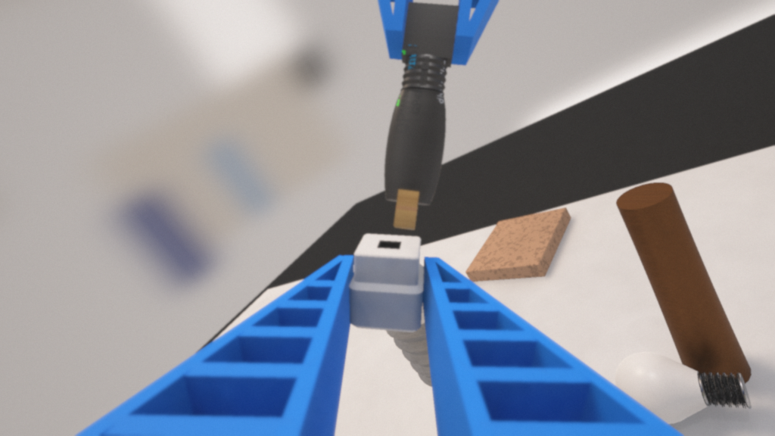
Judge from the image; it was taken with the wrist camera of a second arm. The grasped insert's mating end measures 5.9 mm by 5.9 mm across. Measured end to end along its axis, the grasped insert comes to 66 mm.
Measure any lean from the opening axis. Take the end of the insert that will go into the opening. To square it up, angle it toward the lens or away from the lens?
Away from the lens
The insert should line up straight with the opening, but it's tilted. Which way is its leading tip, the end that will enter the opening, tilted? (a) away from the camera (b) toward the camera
b
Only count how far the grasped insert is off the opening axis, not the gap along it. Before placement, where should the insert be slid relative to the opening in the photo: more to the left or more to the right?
It should be slid more to the left.
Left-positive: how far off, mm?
-4.2 mm
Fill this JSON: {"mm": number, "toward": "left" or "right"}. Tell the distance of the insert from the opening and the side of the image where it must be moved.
{"mm": 4.2, "toward": "left"}
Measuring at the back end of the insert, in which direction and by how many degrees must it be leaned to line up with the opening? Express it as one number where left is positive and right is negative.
+6°
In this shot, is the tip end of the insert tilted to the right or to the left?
It's tilted to the left.
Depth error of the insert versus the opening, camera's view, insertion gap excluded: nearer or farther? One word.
nearer
